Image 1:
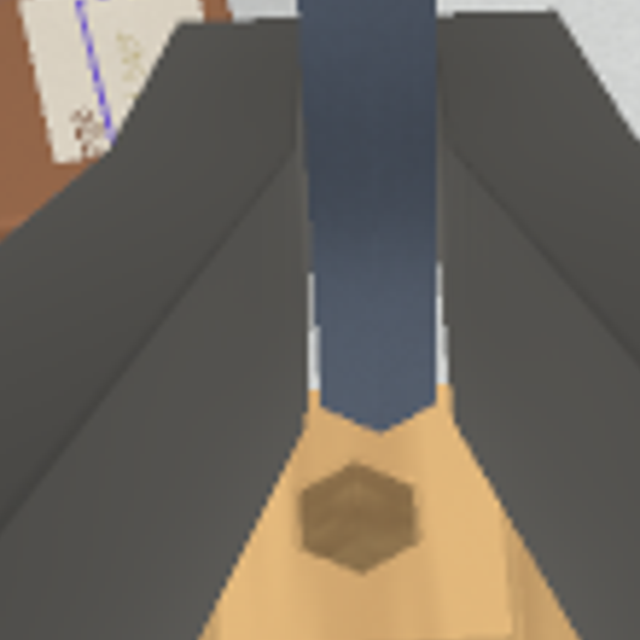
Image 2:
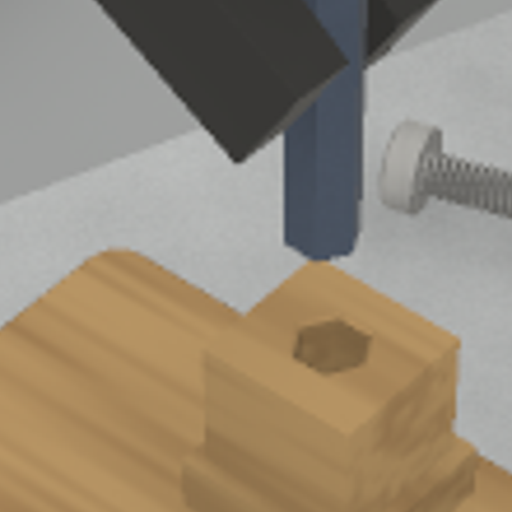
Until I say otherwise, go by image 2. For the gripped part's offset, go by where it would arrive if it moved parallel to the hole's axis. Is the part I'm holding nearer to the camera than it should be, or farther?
It's nearer than it should be.
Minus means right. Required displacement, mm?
-1.1 mm
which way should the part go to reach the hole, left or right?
right
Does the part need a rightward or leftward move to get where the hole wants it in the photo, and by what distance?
Rightward, 1.1 mm
